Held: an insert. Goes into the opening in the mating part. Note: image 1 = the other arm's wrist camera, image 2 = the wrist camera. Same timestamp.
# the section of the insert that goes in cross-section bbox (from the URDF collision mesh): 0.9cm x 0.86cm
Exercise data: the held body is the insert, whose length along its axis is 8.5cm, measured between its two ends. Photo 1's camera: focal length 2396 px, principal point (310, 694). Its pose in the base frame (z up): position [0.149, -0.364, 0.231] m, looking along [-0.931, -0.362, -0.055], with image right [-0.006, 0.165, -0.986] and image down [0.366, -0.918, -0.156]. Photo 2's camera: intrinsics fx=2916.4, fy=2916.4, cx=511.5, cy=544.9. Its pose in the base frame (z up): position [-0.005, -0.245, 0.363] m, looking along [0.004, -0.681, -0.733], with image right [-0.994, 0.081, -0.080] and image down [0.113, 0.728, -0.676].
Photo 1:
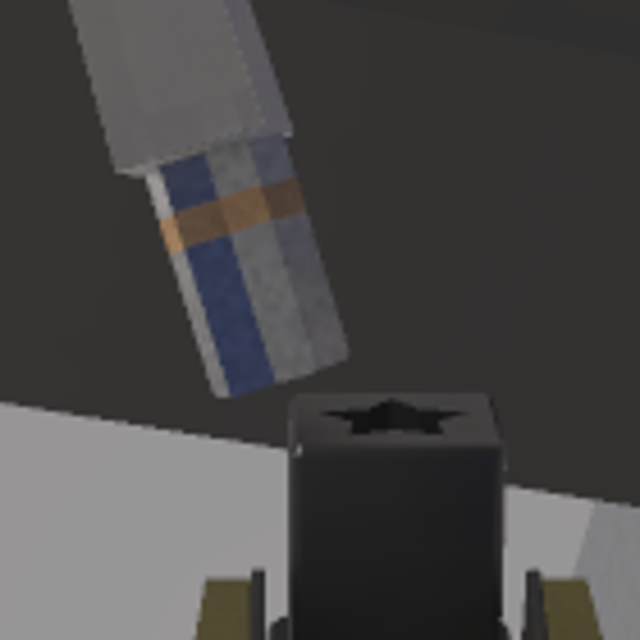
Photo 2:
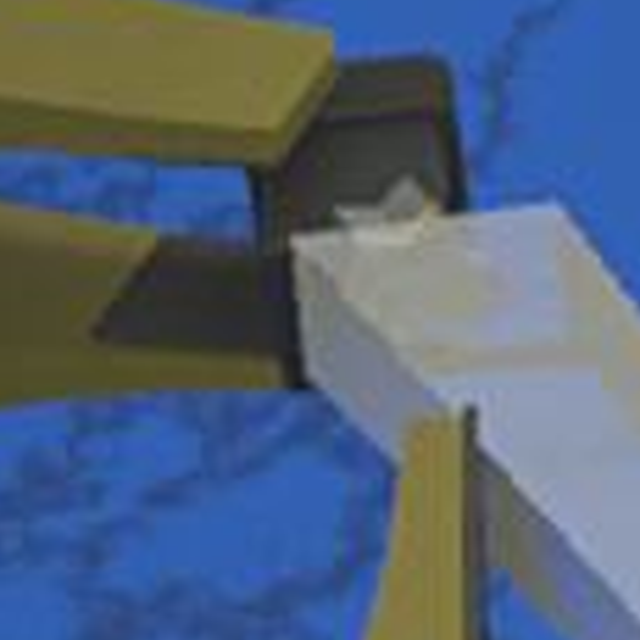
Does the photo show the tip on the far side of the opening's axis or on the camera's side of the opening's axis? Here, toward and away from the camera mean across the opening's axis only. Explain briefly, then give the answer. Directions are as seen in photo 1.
Photo 1: tip at (280, 380), opening at (394, 418)
Photo 2: tip at (390, 240), opening at (365, 315)
Let g be the gap along the axis, d the offset away from photo 1's camera, and s the offset to the right in photo 1
s ≈ -7.1 mm
In photo 1 it looks 2.3 mm out along the axis: 0.97 g + 0.26 d + 0.01 s = 2.3
In photo 2 it looks 2.0 mm across the axis (right is positive): 1.0 d + 0.08 s = 2.0
Solving: g = 1.8 mm, d = 2.6 mm
=> Far side

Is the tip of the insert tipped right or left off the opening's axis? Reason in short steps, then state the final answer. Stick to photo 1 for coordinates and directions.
Tip at (280, 380)
20 mm back along its center line: (183, 67)
If it were straight, that would be at (279, 53)
The difference has a component of 98.5 px left
At about 16.51 px/mm, that's 98.5 / 16.51 = 6.0 mm
Its rear end leans asin(6.0 / 20) = 17° that way, so its tip points right
=> Right

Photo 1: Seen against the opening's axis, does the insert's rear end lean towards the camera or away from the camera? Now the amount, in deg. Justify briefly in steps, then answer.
If it were straight, the insert would be seen about 76° from end-on
It's seen about 88° from end-on
Its rear end leans 88 - 76 = 12° away from the camera, so its tip points towards the camera
=> Away, 12 degrees

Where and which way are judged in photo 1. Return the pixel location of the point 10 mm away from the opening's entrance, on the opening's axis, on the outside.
(396, 257)

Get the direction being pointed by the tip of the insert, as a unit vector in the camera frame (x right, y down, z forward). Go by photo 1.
[0.30, 0.94, 0.16]

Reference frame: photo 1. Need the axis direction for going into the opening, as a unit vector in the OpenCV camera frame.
[0.00, 0.93, 0.37]

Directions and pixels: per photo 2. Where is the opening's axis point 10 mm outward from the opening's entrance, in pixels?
(369, 393)

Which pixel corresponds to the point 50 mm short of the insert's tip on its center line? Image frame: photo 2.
(560, 437)

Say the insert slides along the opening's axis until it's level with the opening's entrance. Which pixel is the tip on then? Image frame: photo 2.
(389, 227)

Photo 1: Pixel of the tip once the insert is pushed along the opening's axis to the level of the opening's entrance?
(280, 407)

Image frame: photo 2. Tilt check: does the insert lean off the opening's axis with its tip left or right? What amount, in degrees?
Left, 10 degrees
